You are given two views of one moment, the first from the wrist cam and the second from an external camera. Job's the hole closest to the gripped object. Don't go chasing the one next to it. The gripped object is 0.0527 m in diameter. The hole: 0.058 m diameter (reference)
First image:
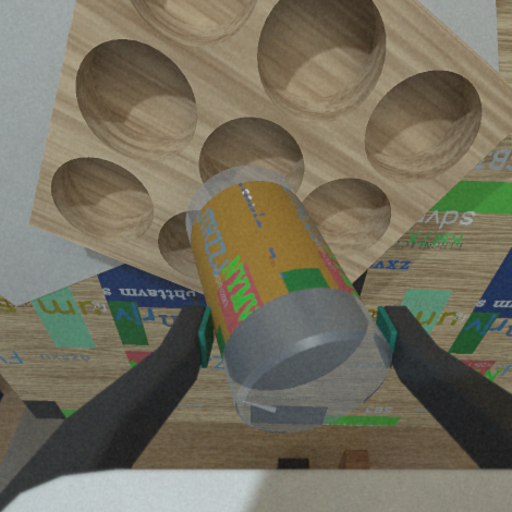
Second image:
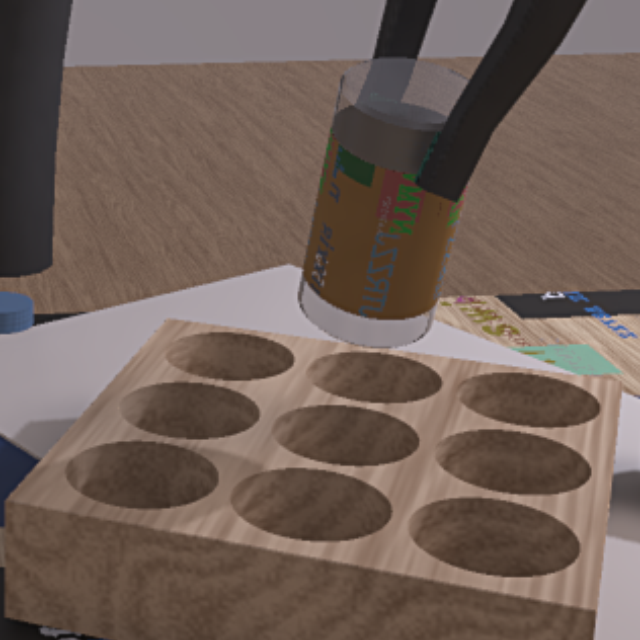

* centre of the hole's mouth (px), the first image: (251, 170)
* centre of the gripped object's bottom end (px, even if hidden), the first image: (242, 217)
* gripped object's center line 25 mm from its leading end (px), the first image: (256, 250)
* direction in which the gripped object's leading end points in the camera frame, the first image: [-0.29, -0.72, 0.63]
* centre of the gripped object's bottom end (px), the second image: (364, 309)
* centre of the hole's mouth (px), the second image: (344, 434)
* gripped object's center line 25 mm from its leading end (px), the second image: (376, 257)
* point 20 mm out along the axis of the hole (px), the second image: (347, 387)
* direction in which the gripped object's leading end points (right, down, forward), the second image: [-0.07, 0.85, 0.53]
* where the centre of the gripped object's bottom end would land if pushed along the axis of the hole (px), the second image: (356, 430)
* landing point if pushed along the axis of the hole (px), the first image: (246, 160)
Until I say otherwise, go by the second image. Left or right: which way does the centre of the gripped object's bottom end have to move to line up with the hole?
left
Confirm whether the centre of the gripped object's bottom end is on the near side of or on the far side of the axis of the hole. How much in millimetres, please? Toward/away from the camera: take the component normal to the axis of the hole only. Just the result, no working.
4.6 mm to the far side
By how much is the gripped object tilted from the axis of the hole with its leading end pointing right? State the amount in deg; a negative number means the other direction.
-7
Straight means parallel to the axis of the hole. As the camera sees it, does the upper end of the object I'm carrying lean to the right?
Yes
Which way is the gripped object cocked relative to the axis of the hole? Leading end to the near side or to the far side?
far side
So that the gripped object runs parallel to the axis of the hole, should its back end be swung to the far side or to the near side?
far side
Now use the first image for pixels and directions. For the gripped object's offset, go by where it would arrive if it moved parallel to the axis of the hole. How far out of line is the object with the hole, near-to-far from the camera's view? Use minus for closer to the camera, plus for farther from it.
-5.6 mm
